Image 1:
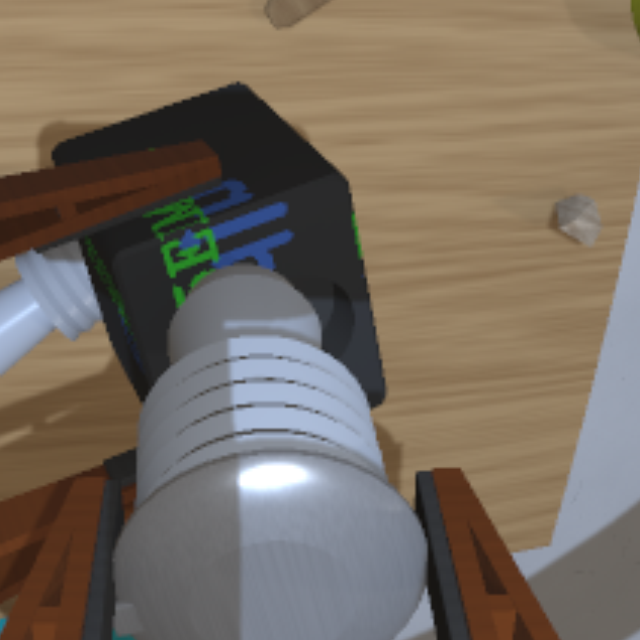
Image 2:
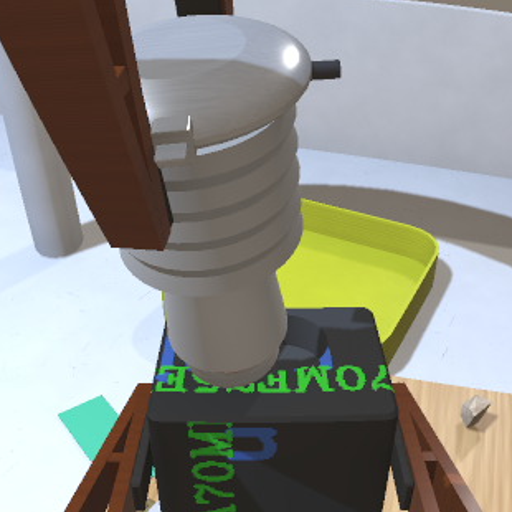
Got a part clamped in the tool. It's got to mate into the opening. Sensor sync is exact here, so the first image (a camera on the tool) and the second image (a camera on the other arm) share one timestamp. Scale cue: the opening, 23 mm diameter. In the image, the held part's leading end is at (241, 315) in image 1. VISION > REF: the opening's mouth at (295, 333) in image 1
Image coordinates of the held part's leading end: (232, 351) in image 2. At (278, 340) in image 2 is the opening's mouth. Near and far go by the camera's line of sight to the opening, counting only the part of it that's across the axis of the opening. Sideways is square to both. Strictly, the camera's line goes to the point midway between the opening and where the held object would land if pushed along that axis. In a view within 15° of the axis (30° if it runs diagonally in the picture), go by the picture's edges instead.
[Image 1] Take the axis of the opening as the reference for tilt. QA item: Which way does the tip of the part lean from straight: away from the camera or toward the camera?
The tip leans 10° away from the camera.
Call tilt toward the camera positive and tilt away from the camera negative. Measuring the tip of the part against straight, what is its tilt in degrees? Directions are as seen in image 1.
-10°
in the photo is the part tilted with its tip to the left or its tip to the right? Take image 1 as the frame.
right
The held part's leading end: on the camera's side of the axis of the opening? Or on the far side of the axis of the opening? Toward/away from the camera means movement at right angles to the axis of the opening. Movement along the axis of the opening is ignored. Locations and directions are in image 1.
camera's side
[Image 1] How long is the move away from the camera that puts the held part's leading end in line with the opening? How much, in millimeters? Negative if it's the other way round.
12.8
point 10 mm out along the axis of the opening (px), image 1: (317, 361)
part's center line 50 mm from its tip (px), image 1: (261, 494)
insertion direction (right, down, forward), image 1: [-0.33, -0.38, 0.86]
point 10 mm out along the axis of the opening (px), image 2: (278, 304)
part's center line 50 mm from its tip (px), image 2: (198, 165)
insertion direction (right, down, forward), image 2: [0.00, 0.90, 0.43]
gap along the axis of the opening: 3.8 mm
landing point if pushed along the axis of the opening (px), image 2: (232, 365)
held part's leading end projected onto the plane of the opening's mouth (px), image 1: (234, 305)
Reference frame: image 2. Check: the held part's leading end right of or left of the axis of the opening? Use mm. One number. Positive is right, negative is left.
-10.4
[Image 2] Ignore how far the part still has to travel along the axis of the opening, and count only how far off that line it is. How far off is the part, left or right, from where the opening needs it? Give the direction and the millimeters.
10.4 mm left
